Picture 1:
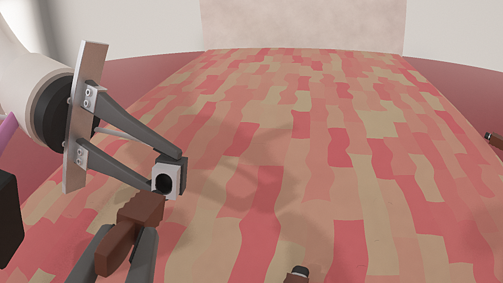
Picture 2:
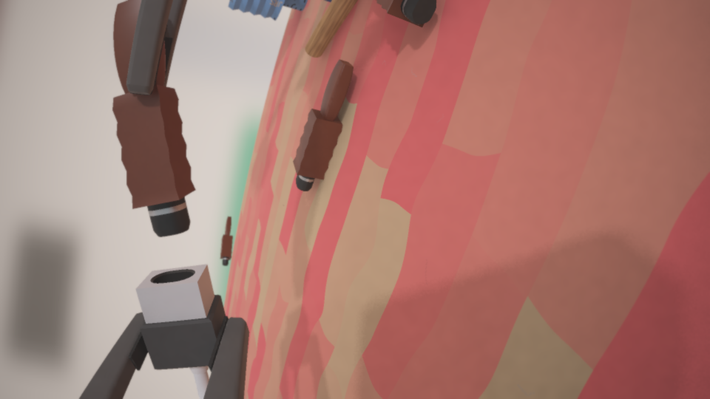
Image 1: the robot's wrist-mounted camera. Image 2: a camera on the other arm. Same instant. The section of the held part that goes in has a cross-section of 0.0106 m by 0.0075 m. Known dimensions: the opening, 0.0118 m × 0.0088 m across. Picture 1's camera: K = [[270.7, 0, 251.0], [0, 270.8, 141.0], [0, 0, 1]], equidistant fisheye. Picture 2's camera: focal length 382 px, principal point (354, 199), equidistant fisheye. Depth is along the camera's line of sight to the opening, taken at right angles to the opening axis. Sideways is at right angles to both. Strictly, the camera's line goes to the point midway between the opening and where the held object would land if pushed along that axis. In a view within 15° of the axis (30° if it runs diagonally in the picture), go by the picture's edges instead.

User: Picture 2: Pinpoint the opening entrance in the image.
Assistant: (172, 276)
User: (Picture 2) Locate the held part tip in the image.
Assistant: (173, 232)
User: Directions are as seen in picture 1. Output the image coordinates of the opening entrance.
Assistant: (163, 184)
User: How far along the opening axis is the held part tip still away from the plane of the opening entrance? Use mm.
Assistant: 11.8 mm
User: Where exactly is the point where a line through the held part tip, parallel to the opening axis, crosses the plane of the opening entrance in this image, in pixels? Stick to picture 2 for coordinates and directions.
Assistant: (182, 274)
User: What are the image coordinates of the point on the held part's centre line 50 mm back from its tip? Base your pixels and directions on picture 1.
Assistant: (115, 247)
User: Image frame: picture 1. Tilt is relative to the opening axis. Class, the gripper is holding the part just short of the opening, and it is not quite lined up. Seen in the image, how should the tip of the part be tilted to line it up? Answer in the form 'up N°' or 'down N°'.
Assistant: up 3°
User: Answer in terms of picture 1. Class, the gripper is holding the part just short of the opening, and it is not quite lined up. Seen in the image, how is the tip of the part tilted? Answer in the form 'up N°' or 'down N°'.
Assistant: down 3°
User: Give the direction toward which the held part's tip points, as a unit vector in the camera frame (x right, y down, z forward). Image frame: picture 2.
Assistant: [0.15, 0.96, 0.22]
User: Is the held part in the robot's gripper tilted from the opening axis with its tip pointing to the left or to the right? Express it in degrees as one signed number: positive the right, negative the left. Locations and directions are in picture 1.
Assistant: 1
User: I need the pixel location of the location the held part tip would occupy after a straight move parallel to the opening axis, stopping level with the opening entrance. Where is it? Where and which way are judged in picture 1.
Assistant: (163, 189)
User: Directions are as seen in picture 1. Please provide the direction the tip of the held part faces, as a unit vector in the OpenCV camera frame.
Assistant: [-0.01, -0.17, 0.99]
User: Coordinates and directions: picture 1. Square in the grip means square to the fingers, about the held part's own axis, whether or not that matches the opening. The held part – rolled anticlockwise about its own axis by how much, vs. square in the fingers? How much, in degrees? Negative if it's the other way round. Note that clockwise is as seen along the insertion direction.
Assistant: -15
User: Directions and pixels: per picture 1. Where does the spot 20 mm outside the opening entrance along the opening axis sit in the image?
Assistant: (152, 199)
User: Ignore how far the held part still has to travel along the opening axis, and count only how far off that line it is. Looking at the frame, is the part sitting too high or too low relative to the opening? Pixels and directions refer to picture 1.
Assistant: Too low
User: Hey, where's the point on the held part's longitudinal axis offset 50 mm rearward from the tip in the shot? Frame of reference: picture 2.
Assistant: (138, 42)
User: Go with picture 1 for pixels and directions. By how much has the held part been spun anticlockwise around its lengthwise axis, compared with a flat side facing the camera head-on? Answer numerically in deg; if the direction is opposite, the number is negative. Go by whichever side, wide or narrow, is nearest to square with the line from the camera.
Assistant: 29
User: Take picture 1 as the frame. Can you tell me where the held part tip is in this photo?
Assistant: (157, 198)
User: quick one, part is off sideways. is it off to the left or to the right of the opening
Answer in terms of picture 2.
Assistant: to the right
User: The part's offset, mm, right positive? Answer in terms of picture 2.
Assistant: 2.8 mm
